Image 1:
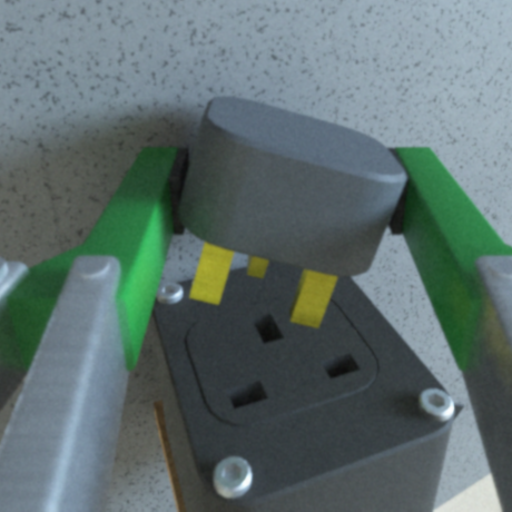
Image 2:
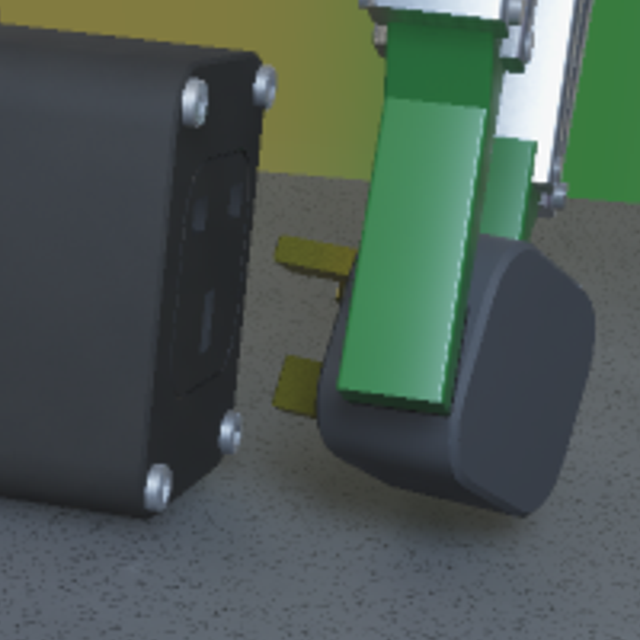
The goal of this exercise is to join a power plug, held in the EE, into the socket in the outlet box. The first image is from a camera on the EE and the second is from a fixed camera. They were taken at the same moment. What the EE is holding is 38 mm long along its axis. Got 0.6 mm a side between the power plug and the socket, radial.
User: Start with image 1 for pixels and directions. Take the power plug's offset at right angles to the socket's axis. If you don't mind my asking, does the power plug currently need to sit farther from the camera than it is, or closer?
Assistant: closer
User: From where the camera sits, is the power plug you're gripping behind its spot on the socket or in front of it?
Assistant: Behind
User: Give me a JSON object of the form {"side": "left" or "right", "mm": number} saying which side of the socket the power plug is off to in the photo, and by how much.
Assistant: {"side": "left", "mm": 6}
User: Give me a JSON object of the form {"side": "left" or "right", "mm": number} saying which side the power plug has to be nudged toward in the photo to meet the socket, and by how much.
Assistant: {"side": "right", "mm": 6}
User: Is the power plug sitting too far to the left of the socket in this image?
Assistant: Yes
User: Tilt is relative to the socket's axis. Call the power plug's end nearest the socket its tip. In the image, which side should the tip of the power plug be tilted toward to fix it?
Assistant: Right
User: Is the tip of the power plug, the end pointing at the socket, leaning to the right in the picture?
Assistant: No
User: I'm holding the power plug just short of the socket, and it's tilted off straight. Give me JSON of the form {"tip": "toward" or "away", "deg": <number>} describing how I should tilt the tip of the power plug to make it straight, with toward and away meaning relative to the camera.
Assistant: {"tip": "away", "deg": 7.2}
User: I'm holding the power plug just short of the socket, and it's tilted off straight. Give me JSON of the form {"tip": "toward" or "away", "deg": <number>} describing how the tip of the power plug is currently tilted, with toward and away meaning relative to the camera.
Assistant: {"tip": "toward", "deg": 7.2}
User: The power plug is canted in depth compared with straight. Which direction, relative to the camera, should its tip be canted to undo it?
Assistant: Away from the camera
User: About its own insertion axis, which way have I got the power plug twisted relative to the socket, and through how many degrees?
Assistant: Clockwise, through 20.9 degrees.
